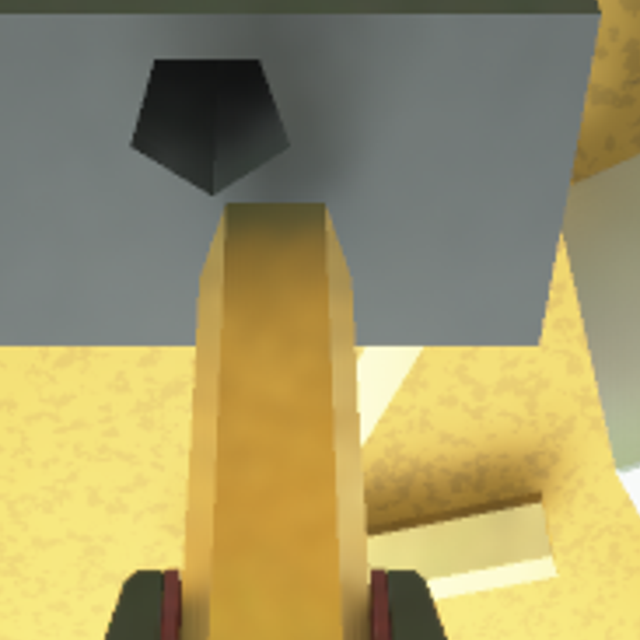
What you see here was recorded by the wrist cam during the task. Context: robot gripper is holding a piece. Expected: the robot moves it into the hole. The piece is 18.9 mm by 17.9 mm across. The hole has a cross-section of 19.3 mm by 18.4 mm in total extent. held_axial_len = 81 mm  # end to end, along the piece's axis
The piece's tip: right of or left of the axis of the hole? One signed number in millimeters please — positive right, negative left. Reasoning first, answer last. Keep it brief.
Tip at x=275, y=258, hole at x=209, y=123
Gap along the axis ≈ 7.6 mm
Pushed straight in, it lands at x=275, y=221
Its miss has a component of 68.6 px right
Scale that way ≈ 8.19 px/mm
Offset = 68.6 / 8.19 = 8.4 mm
Final answer: 8.4
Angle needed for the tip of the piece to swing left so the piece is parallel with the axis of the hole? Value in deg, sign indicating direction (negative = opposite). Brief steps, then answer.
Tip at x=275, y=258
50 mm back along its center line: x=275, y=568
If it were straight, that would be at x=275, y=568
The difference has a component of 0.0 px left
At about 10.12 px/mm, that's 0.0 / 10.12 = 0.0 mm
Its back end leans asin(0.0 / 50) = 0° that way
Final answer: 0
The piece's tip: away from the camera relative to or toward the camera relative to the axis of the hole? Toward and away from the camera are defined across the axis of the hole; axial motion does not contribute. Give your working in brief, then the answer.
Tip at x=275, y=258, hole at x=209, y=123
Gap along the axis ≈ 7.6 mm
Pushed straight in, it lands at x=275, y=221
Its miss has a component of 95.5 px away from the camera
Scale that way ≈ 7.1 px/mm
Offset = 95.5 / 7.1 = 13.5 mm
Final answer: away
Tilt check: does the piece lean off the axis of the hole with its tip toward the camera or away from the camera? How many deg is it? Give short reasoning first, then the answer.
If it were straight, the piece would be seen about 37° from end-on
It's seen about 37° from end-on
Its back end leans 37 - 37 = 0°
Final answer: 0°
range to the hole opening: 17.2 cm
